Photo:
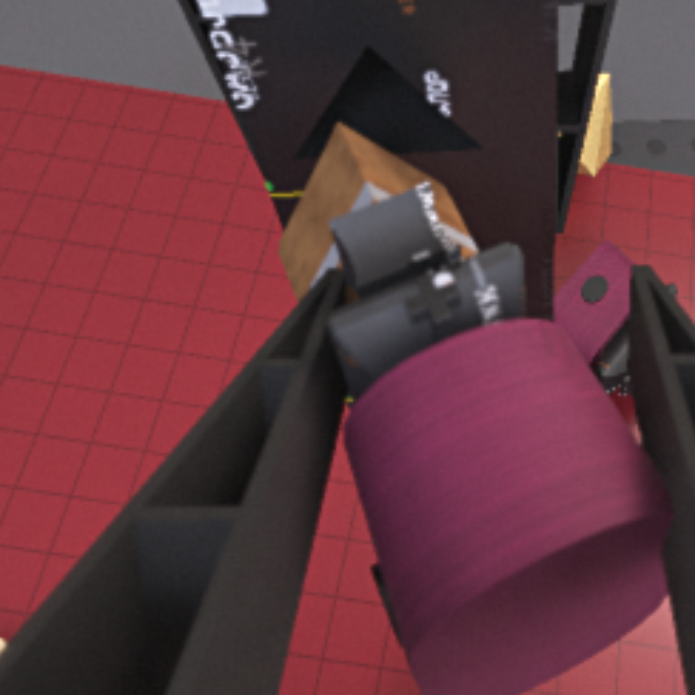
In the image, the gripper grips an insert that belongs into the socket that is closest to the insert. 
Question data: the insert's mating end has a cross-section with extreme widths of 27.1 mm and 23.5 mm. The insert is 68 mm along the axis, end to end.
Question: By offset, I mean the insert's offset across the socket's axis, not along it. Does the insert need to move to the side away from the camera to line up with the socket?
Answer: Yes

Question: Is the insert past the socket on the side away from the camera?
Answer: No

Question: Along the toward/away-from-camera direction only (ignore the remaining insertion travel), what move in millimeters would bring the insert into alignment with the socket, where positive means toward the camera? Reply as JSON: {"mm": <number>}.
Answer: {"mm": -2}

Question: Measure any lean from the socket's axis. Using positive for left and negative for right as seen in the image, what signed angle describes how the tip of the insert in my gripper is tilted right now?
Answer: 21.3°

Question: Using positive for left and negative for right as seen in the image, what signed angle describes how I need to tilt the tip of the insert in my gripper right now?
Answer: -21.3°

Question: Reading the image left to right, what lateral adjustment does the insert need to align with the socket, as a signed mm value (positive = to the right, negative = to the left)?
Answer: +4 mm

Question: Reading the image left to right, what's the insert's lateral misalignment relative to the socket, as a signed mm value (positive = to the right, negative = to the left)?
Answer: -4 mm

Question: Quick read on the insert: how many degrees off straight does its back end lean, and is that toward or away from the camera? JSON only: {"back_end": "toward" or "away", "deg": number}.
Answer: {"back_end": "toward", "deg": 4.3}

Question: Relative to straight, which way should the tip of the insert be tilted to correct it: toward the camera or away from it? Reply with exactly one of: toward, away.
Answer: toward
